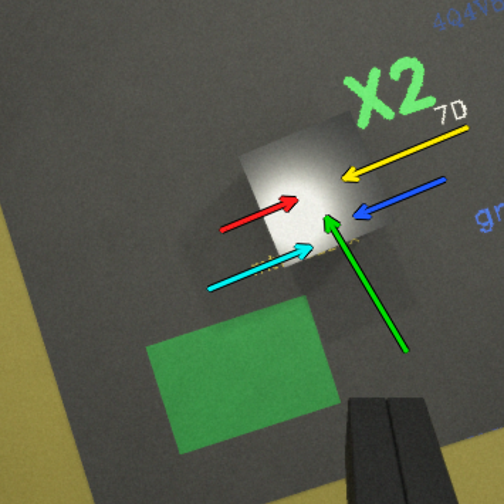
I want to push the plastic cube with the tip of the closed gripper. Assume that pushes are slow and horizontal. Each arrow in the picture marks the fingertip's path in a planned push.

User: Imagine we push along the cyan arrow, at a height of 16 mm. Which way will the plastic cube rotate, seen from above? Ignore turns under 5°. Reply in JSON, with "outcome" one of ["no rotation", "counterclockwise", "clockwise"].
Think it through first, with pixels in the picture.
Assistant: The push goes from [209, 289] to [309, 247].
In the picture, it goes mostly right.
The center of mass is at [314, 191].
The push's line passes below the center of mass.
Pushing right, below the center of mass, turns it counterclockwise.
Answer: {"outcome": "counterclockwise"}
